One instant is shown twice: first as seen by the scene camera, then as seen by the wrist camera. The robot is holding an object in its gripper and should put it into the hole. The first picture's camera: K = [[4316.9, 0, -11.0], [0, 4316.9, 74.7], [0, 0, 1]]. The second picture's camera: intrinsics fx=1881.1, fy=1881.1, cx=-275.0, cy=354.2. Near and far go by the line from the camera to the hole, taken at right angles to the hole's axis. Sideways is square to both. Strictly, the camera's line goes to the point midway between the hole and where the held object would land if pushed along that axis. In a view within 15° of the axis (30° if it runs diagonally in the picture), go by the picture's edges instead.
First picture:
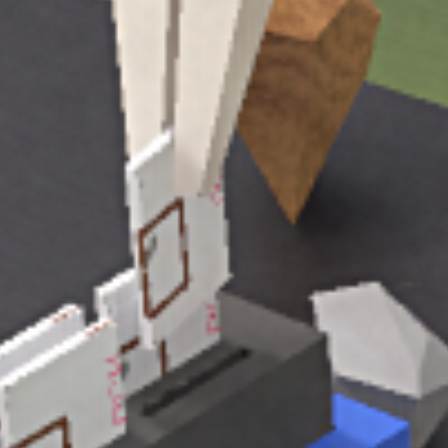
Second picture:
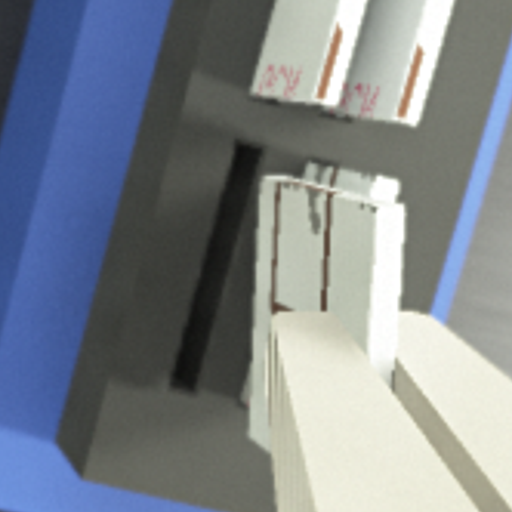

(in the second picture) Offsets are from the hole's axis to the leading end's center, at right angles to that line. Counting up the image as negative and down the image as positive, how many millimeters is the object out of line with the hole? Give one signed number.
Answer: +1 mm

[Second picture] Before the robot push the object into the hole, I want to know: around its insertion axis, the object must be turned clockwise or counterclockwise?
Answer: Clockwise

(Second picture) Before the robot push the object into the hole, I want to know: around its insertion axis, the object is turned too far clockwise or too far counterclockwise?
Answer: Too far counterclockwise

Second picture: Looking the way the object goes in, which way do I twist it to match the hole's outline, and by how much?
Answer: Clockwise, 13°

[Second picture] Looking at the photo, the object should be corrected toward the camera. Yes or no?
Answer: Yes
